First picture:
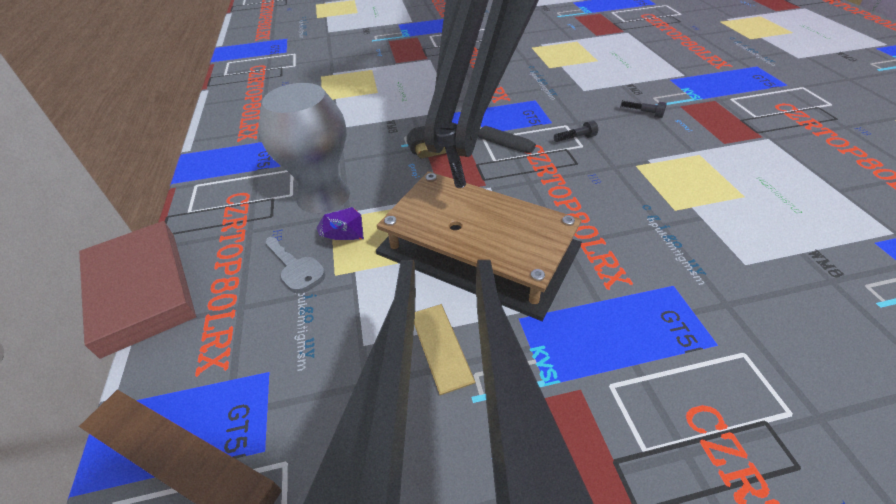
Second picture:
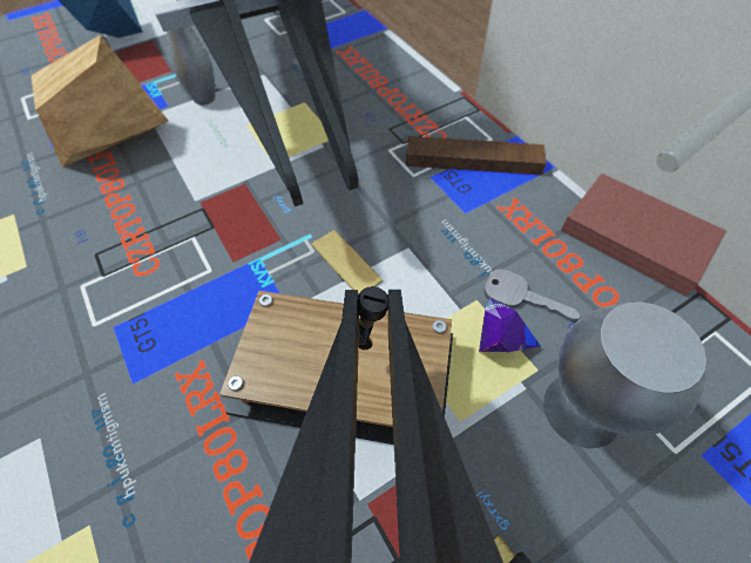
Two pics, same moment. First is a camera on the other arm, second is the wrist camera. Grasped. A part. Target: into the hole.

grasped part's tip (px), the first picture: (460, 185)
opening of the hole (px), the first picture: (455, 225)
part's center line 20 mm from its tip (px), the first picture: (452, 150)
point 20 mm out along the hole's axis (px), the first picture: (454, 195)
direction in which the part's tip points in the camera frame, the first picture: [0.22, 0.73, 0.65]
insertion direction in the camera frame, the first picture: [0.04, 0.69, 0.72]
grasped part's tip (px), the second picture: (360, 338)
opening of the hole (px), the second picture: (365, 342)
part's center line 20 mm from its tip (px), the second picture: (368, 314)
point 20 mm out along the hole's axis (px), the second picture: (363, 321)
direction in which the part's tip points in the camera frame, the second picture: [-0.17, 0.54, 0.82]
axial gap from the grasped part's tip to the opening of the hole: 20.5 mm
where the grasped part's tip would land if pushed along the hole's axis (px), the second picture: (363, 359)
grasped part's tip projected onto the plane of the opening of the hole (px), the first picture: (461, 215)

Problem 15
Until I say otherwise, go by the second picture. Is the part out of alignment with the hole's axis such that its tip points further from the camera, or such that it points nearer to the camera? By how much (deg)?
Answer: 1 deg further

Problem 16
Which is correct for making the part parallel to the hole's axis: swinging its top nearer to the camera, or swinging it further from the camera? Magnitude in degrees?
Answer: 1 deg further

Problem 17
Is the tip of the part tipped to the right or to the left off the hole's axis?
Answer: left

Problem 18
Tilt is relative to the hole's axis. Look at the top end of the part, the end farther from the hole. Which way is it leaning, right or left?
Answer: Right

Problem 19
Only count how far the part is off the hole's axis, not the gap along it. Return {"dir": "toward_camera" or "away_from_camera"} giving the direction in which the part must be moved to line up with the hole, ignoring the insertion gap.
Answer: {"dir": "away_from_camera"}

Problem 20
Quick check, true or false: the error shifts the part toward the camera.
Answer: True

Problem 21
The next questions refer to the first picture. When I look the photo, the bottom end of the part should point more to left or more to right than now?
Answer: left

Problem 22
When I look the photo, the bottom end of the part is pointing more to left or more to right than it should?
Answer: right

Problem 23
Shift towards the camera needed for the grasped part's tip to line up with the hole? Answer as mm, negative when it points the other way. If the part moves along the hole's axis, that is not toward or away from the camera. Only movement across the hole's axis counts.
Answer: +7.3

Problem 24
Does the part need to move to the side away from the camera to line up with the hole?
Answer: No
